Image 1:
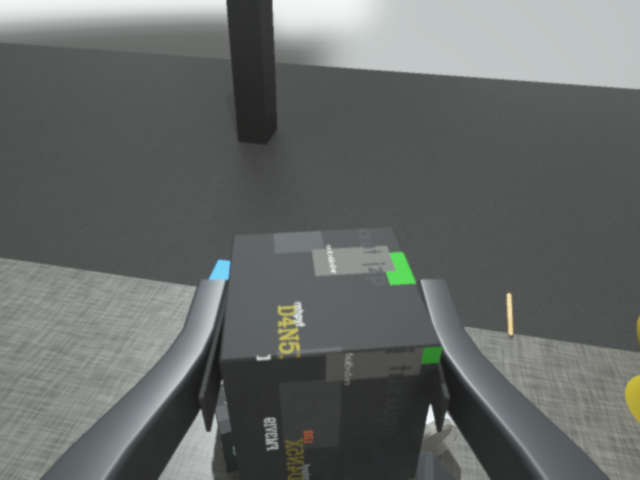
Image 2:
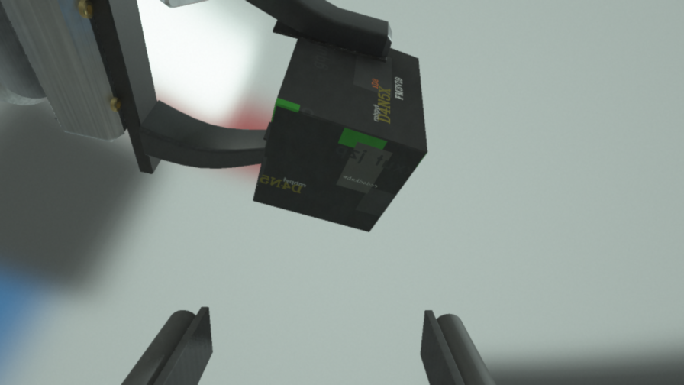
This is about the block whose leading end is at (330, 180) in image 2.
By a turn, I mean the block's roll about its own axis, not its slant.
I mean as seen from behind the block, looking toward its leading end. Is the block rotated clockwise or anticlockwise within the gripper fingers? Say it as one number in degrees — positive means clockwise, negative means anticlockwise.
-5.4
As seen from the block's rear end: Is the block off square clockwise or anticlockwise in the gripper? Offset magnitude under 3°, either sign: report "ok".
anticlockwise
